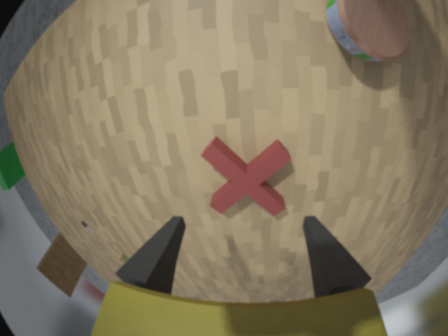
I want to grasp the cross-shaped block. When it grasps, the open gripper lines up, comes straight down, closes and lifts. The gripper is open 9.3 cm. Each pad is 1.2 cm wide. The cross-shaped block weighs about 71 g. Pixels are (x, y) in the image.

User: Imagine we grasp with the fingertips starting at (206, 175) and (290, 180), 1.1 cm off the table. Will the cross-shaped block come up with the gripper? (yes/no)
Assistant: yes
